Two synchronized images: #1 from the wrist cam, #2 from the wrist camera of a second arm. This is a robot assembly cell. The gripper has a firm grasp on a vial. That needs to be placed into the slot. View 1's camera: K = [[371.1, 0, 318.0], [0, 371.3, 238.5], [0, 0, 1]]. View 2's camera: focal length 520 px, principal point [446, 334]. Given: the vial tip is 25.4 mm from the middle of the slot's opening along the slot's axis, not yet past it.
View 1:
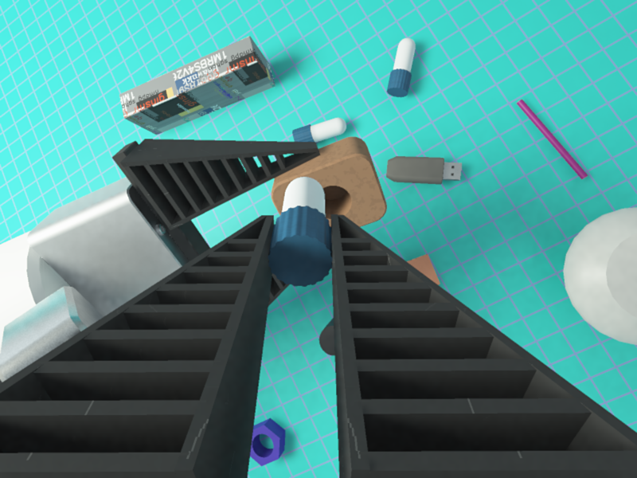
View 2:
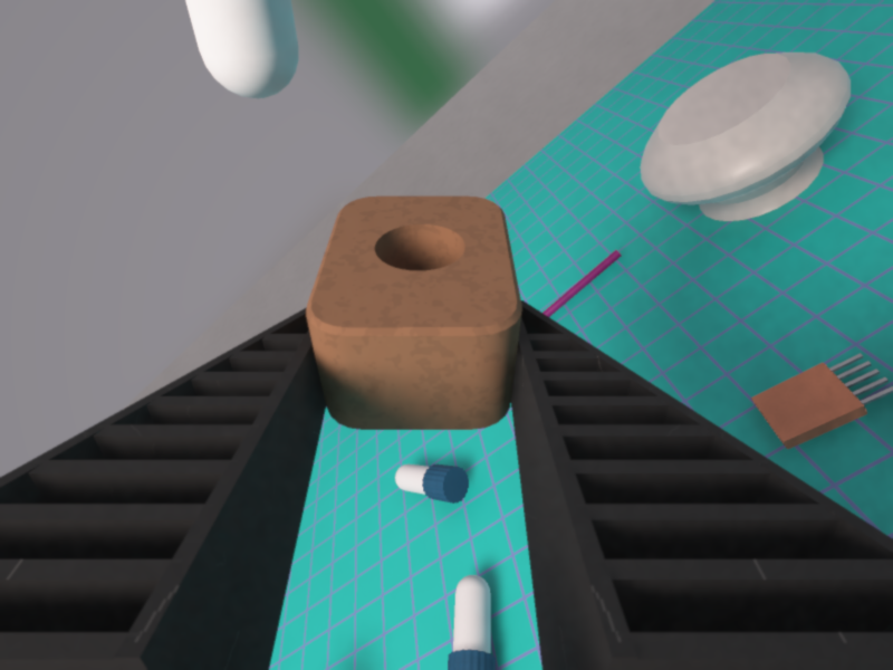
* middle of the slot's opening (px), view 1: [332, 202]
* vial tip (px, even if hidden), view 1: [305, 188]
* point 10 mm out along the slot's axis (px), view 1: [333, 214]
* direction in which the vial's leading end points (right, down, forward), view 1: [0.00, -0.55, 0.83]
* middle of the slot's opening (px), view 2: [420, 246]
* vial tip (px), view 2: [260, 95]
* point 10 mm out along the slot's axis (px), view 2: [418, 192]
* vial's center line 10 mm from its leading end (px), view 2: [242, 12]
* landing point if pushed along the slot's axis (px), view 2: [294, 253]
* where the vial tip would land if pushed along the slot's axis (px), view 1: [307, 159]
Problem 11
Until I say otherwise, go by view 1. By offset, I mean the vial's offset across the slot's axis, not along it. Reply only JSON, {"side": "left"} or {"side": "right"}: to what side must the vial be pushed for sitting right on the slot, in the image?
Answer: {"side": "right"}
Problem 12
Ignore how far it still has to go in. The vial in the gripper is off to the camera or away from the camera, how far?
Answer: To the camera, 19 mm.
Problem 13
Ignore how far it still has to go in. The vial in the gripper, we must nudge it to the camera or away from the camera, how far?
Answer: Away from the camera, 19 mm.
